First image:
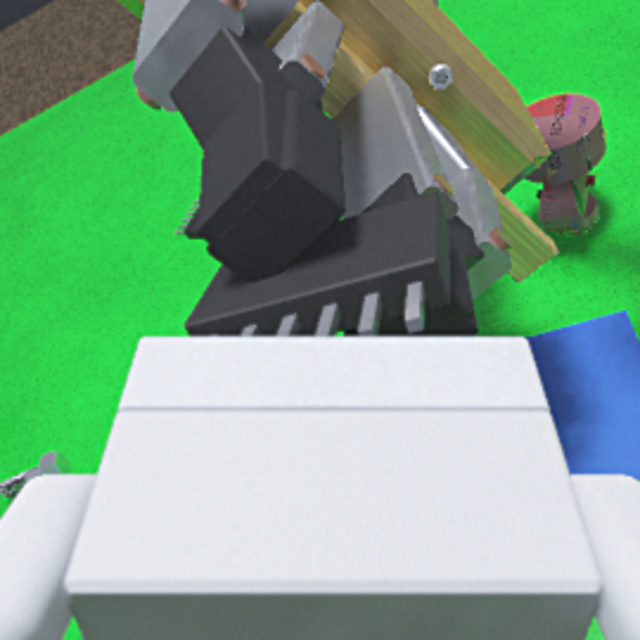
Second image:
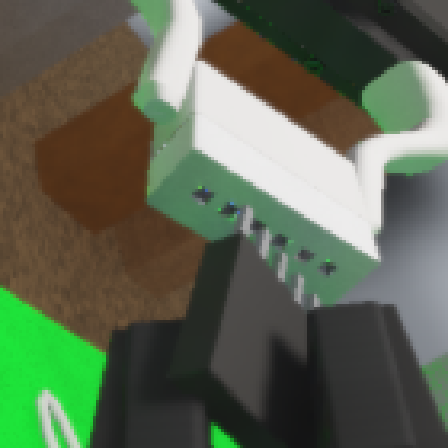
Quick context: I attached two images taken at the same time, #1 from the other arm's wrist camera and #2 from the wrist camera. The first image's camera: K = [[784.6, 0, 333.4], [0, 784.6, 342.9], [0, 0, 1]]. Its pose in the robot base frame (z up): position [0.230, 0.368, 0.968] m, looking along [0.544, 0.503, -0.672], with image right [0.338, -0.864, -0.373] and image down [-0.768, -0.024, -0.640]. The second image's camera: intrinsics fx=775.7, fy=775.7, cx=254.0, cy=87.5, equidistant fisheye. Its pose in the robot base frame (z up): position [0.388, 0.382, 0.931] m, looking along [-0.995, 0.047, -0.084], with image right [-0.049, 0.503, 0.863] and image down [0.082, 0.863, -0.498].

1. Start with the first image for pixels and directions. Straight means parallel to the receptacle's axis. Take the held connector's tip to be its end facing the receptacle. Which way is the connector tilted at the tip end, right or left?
Left
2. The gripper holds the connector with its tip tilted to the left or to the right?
The tip is tilted to the left.
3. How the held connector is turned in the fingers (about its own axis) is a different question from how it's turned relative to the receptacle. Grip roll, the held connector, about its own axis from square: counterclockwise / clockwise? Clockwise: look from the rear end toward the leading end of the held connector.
Counterclockwise
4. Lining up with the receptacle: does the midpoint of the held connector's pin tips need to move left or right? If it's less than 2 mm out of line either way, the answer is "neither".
Right
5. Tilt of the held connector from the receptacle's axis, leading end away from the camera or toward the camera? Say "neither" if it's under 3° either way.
Toward
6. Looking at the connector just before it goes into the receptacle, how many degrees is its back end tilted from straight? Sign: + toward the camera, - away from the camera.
-9°
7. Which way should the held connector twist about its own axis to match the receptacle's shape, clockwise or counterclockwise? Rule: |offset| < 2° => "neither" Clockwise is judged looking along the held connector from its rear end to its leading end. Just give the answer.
Counterclockwise
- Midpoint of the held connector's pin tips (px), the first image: x=300, y=353
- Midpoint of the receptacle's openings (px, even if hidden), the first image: x=333, y=386
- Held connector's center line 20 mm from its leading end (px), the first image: x=325, y=276
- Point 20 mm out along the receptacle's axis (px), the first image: x=333, y=278
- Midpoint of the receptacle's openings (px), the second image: x=267, y=234
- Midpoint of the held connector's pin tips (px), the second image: x=289, y=266
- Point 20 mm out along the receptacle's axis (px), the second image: x=277, y=328
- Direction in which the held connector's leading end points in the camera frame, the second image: [0.15, -0.53, 0.84]
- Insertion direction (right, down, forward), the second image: [-0.05, -0.49, 0.87]
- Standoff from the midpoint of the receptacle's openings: 5.2 mm
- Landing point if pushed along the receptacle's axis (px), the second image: x=286, y=244
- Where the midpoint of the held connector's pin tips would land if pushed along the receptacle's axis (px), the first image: x=298, y=385
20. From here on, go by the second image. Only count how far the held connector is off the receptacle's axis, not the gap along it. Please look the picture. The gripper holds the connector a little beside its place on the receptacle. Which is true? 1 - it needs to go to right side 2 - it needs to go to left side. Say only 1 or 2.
2
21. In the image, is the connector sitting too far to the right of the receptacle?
Yes
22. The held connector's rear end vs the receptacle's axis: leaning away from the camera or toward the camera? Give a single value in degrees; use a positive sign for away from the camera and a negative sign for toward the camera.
1
